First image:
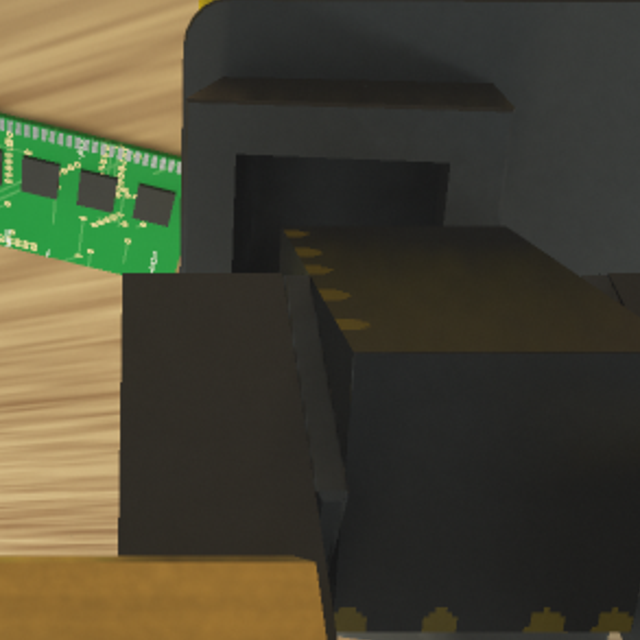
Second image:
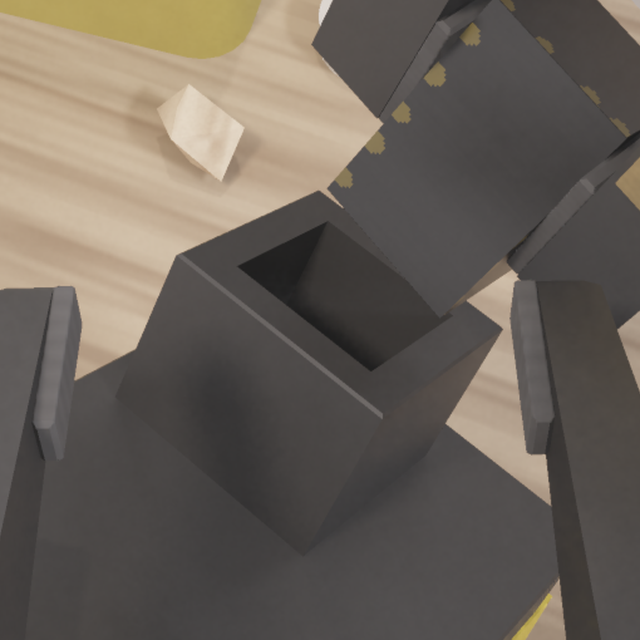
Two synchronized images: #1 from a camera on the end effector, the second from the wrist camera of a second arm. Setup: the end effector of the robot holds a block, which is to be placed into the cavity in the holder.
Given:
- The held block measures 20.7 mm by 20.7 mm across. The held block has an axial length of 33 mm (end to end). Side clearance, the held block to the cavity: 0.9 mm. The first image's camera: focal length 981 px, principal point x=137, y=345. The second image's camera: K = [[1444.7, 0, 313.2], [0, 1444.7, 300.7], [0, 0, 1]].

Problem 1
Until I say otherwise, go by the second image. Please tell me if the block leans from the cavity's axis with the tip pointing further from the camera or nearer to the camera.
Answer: further

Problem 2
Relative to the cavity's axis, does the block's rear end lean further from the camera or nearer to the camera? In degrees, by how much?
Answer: 4 degrees nearer

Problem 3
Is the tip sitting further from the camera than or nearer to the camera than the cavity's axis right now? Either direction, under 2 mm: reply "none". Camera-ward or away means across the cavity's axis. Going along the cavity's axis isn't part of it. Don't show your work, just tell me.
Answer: nearer

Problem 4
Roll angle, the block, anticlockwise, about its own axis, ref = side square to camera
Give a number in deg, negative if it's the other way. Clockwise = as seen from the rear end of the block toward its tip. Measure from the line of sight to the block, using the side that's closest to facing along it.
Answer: -9

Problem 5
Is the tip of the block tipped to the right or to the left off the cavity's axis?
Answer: left

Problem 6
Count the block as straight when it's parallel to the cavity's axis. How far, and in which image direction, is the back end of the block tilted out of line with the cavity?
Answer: 13° to the right

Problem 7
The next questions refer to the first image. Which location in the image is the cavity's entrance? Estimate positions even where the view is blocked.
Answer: x=333, y=260

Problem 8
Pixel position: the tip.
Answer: x=383, y=331

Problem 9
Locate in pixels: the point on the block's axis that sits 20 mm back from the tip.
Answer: x=444, y=419

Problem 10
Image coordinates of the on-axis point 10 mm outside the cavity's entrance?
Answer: x=327, y=286

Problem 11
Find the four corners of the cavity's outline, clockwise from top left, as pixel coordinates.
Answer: x=235, y=154, x=450, y=162, x=427, y=363, x=229, y=346

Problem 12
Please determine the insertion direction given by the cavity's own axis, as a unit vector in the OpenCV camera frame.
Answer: [0.24, -0.34, 0.91]

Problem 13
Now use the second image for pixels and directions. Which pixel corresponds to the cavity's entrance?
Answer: x=348, y=291

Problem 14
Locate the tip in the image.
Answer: x=423, y=230

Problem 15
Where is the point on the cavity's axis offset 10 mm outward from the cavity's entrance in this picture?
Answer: x=378, y=233

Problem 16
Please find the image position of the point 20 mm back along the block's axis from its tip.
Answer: x=525, y=124

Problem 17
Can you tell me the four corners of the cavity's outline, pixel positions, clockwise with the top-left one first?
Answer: x=236, y=266, x=328, y=220, x=453, y=315, x=370, y=371

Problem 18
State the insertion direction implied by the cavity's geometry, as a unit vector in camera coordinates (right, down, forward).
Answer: [-0.38, 0.75, 0.54]

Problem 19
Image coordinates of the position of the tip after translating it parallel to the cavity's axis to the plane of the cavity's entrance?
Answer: x=372, y=323

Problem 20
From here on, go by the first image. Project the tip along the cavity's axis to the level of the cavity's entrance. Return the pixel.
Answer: x=384, y=284
